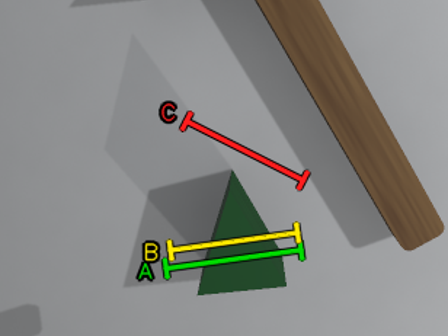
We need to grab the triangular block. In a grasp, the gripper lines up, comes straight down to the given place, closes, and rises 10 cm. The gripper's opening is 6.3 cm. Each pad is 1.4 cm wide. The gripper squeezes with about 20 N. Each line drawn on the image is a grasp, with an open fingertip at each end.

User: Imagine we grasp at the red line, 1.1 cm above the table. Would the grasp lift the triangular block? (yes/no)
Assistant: no
